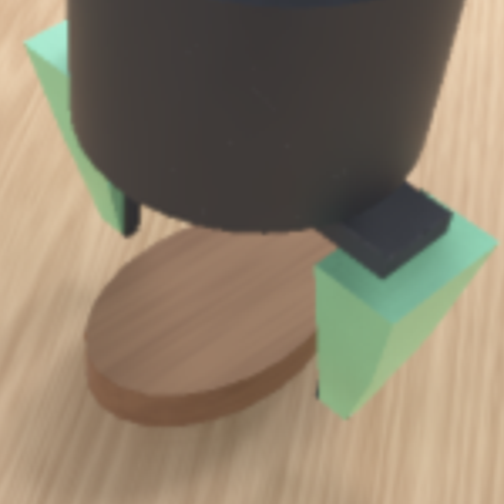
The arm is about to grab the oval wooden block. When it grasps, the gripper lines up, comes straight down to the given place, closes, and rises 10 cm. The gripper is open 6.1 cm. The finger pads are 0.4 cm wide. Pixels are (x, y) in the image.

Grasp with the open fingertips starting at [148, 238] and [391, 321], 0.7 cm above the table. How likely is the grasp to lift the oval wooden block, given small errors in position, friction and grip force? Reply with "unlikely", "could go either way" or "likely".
could go either way
